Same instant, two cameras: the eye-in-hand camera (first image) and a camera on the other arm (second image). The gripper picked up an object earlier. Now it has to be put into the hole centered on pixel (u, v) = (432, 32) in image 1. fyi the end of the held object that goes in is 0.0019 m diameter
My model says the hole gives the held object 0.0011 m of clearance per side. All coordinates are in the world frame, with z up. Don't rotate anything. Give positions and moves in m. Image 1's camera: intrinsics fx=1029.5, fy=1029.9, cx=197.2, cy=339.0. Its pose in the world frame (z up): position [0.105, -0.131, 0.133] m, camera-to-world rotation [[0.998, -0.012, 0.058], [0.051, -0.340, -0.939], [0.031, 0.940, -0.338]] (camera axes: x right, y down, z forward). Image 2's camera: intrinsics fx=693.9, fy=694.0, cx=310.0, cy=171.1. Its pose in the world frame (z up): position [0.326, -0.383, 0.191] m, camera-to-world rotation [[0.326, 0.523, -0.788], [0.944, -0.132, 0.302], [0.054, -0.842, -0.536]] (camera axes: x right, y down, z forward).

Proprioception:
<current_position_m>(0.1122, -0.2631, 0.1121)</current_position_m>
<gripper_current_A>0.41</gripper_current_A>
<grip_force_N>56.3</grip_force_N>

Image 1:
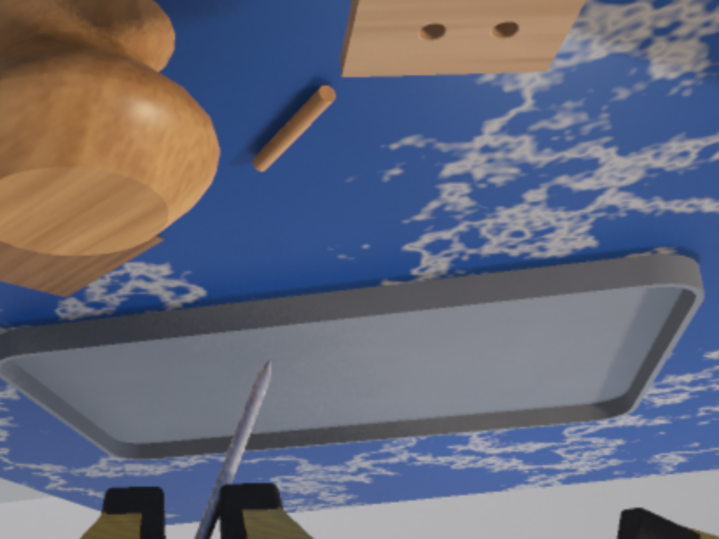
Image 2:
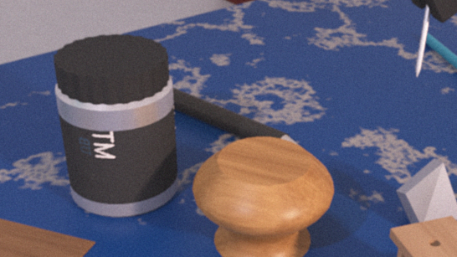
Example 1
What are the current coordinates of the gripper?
(0.1122, -0.2631, 0.1121)
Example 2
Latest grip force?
56.3 N
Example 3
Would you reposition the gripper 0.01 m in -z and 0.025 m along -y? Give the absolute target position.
(0.1122, -0.2881, 0.1021)
